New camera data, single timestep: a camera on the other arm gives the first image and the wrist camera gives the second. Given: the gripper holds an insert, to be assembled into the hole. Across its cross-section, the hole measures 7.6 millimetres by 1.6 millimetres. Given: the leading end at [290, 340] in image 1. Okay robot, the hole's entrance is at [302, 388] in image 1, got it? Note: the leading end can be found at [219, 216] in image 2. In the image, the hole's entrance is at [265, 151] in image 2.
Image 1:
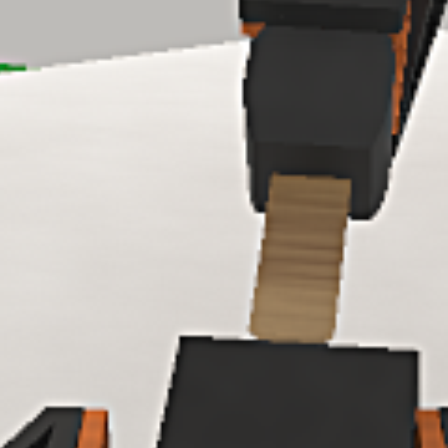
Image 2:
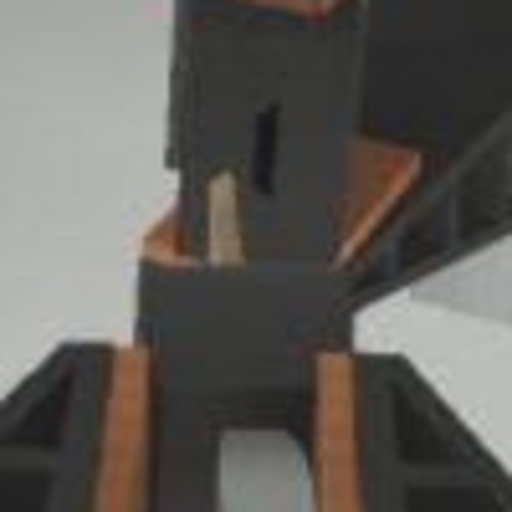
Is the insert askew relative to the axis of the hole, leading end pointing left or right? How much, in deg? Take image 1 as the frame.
1.1 degrees right
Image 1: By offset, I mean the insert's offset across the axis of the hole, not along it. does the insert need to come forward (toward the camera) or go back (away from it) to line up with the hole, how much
forward, 3.2 mm
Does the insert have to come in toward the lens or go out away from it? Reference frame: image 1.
in
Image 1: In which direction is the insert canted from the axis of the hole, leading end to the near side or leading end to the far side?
far side
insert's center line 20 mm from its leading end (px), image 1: [315, 157]
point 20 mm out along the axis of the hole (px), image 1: [329, 204]
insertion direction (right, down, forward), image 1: [-0.13, 0.73, -0.67]
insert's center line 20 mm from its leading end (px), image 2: [235, 362]
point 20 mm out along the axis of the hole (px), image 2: [263, 279]
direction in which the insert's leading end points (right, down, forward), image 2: [-0.04, -0.41, 0.91]
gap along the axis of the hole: 7.2 mm
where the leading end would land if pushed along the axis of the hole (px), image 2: [221, 173]
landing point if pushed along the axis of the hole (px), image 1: [280, 410]
